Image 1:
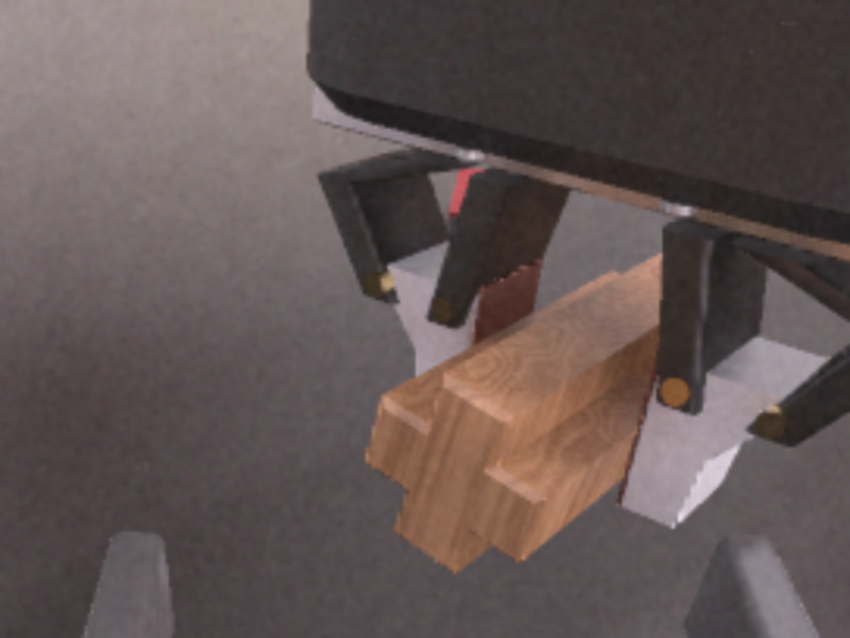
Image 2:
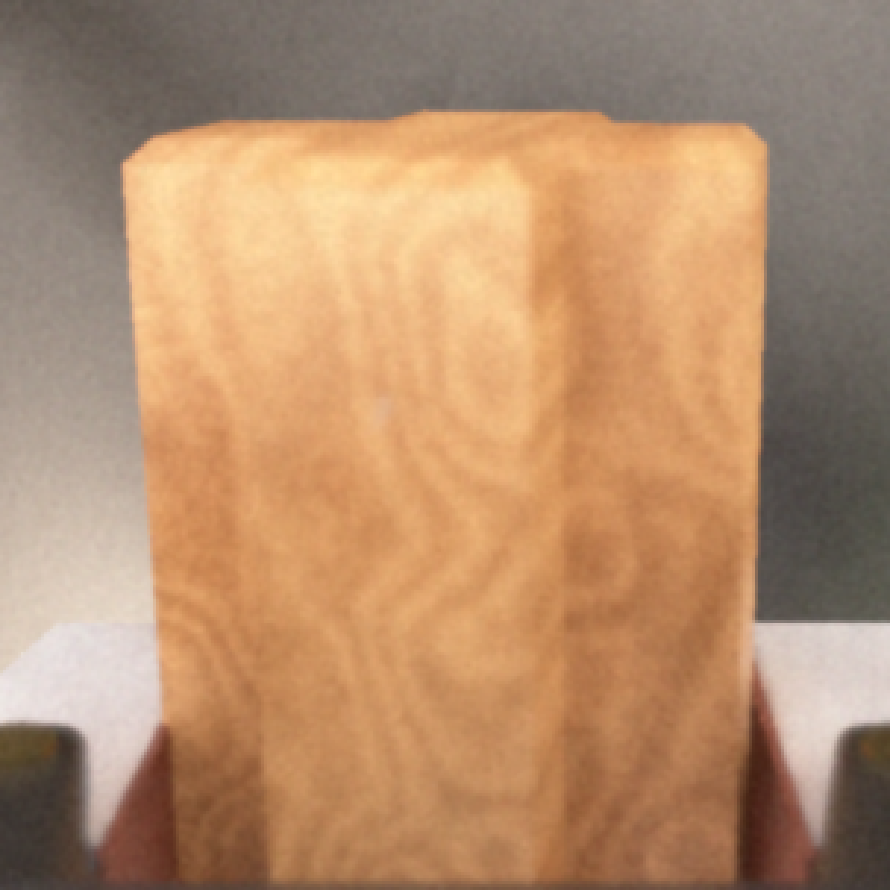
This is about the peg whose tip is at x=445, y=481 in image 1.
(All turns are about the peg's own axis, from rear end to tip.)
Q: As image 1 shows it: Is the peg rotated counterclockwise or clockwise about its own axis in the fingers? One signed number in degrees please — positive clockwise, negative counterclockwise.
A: 10
